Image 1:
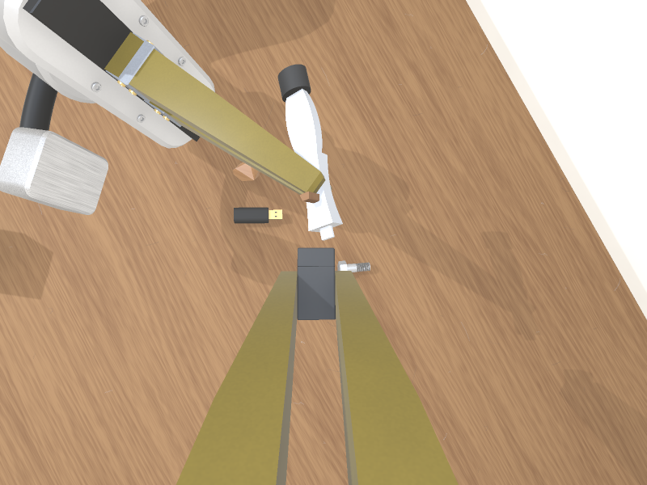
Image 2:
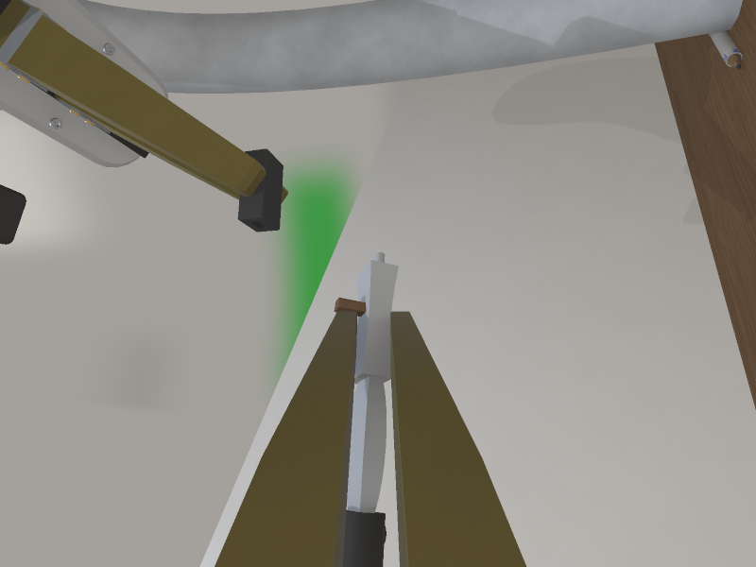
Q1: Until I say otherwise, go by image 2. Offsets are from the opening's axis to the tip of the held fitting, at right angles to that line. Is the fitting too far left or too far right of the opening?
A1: right
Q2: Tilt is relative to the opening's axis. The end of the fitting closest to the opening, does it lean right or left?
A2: It leans right.
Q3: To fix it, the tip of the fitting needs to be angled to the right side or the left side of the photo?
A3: It needs to be angled to the left side.
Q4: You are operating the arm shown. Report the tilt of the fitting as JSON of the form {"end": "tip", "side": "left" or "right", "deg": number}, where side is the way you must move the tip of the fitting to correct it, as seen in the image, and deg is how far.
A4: {"end": "tip", "side": "left", "deg": 4.6}
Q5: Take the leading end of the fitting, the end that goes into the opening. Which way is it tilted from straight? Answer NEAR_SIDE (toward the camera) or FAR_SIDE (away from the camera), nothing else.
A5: FAR_SIDE
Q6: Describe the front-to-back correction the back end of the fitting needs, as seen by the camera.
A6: Leaning away from the camera
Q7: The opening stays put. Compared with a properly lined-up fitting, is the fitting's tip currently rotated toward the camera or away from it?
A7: The tip is rotated 10.7° away from the camera.
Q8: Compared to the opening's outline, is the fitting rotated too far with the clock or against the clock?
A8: with
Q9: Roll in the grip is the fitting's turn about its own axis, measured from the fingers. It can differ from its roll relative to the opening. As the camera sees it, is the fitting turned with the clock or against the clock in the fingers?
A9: with
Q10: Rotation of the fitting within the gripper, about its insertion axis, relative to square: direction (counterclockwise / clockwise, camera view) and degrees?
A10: clockwise, 20.0°
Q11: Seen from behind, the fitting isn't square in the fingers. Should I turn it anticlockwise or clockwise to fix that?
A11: anticlockwise
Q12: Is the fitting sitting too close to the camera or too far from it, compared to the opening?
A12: Too close
